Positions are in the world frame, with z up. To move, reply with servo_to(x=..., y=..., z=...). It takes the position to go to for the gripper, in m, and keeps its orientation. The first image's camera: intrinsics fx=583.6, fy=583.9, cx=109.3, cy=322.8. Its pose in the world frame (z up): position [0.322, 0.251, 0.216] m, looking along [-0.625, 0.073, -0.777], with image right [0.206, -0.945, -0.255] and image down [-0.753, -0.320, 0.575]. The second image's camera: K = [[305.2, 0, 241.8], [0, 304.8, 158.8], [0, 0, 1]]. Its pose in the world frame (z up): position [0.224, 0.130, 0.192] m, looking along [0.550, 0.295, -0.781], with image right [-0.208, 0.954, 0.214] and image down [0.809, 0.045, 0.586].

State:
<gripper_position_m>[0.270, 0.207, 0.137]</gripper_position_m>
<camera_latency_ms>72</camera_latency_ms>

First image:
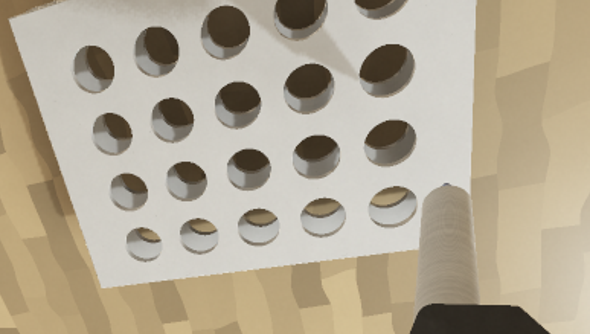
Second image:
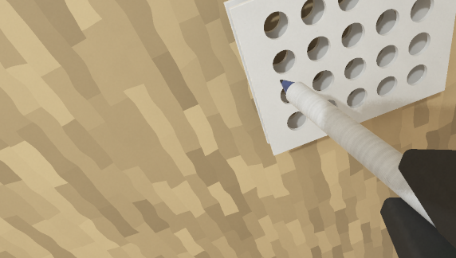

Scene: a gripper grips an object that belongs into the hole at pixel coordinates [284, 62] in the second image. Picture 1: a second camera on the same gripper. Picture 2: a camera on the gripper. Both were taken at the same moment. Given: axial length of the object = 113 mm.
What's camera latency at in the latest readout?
72 ms

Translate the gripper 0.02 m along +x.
servo_to(x=0.290, y=0.207, z=0.137)
